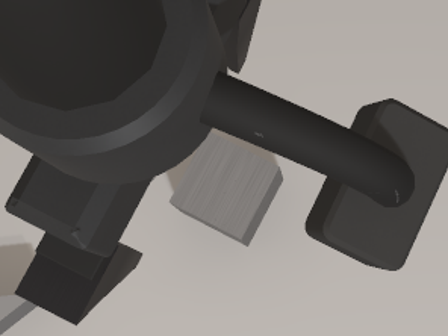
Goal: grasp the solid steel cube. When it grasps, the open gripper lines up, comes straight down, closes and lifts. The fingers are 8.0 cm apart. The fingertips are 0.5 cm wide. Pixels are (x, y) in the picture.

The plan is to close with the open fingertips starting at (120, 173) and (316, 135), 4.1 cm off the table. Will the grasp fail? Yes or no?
Yes
